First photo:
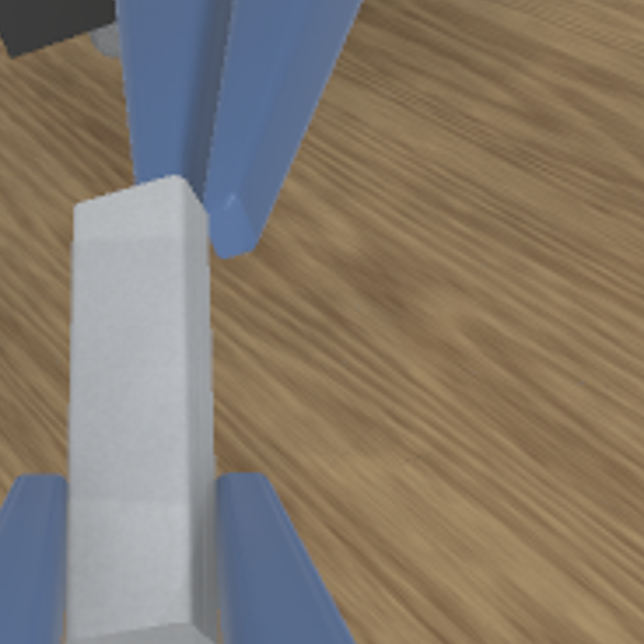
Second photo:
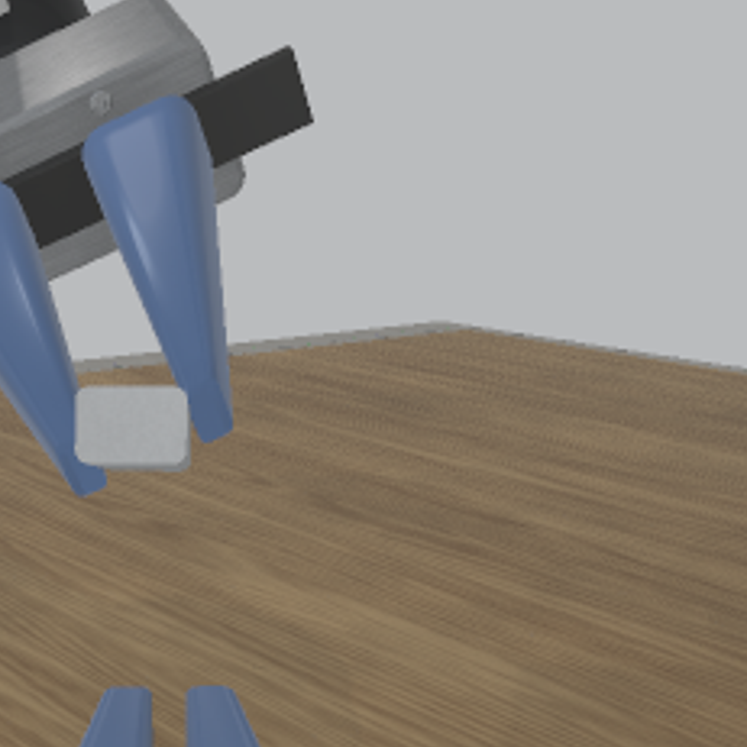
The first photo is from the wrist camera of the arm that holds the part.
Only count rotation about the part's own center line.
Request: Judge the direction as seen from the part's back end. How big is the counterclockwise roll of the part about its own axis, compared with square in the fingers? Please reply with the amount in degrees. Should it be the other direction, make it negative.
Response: +24
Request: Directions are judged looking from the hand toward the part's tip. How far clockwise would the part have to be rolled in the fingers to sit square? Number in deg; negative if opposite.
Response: +24
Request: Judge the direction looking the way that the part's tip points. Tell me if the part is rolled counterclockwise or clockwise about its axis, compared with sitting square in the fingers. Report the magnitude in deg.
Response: 24 deg counterclockwise
